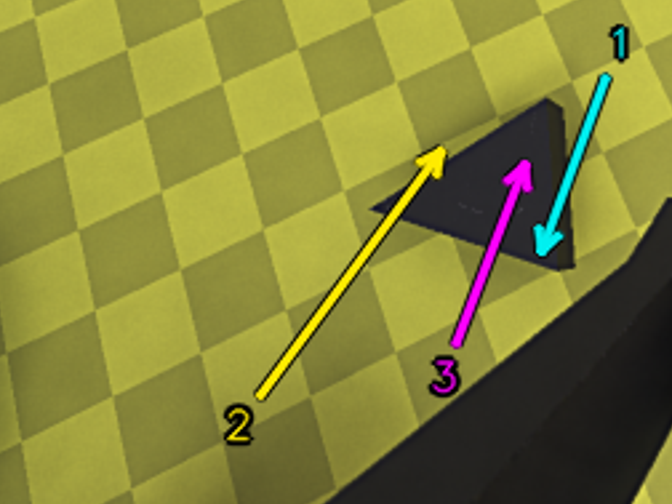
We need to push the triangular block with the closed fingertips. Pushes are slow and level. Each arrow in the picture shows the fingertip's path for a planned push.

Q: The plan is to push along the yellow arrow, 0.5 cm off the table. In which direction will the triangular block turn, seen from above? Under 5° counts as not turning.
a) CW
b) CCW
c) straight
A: a
